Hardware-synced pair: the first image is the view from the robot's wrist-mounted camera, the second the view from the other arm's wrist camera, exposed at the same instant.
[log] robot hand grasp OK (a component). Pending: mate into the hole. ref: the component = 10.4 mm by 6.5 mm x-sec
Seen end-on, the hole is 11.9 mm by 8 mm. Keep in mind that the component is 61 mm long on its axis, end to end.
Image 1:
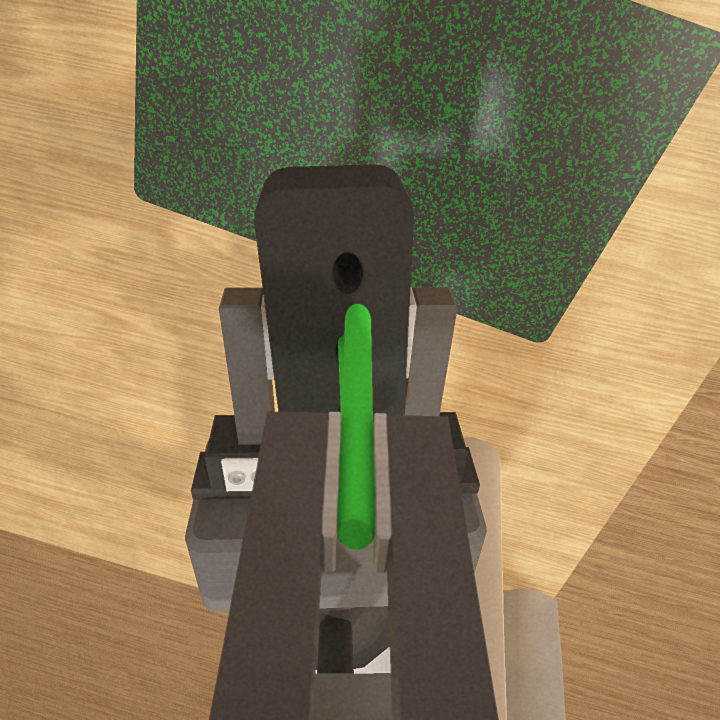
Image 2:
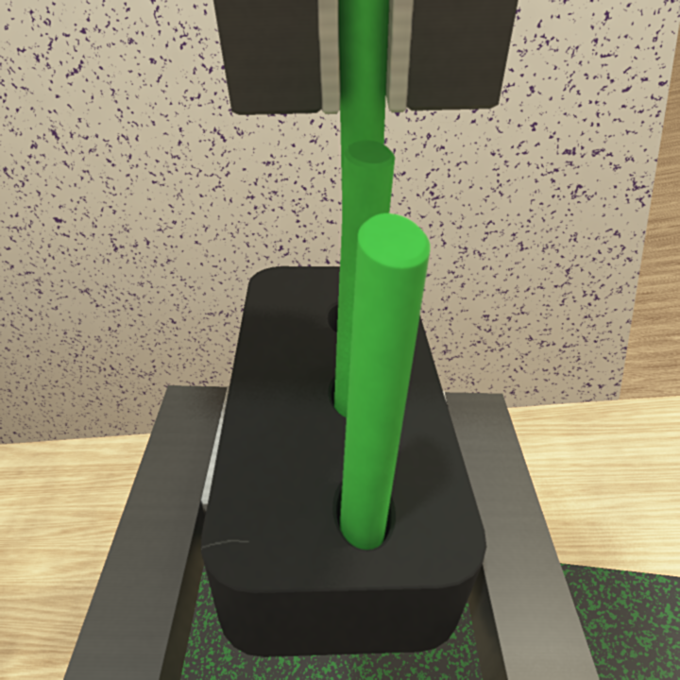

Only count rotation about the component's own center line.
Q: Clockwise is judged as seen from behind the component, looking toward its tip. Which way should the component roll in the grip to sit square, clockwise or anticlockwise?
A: clockwise
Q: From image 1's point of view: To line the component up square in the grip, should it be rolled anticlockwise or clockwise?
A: clockwise
